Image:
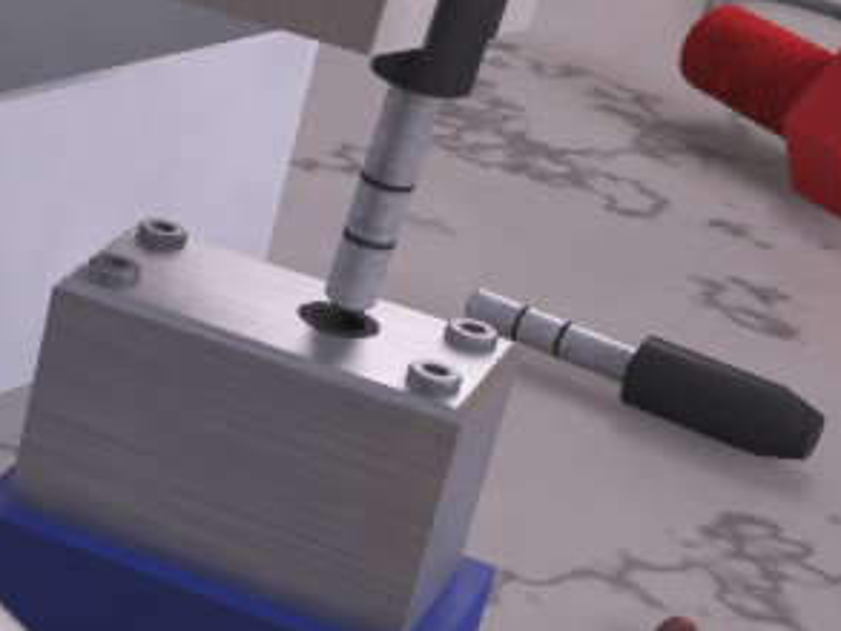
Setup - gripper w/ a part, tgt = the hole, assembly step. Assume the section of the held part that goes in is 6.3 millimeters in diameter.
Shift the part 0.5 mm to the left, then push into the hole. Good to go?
No. Tilt the part's rear end 3° to the left, pivoting on its tip. Then make that move, and push it straight in.
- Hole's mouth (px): (338, 319)
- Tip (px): (347, 304)
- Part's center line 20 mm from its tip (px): (395, 155)
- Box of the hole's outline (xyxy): [311, 308, 366, 332]
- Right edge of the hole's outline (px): (366, 326)
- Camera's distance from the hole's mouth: 33.7 cm
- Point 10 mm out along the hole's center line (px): (358, 245)
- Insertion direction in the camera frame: [-0.13, 0.88, 0.45]
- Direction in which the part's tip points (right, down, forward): [-0.17, 0.86, 0.48]
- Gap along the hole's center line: 2.3 mm
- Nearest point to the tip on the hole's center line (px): (343, 303)
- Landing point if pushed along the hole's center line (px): (343, 321)
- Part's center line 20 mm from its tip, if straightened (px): (387, 151)
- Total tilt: 3°
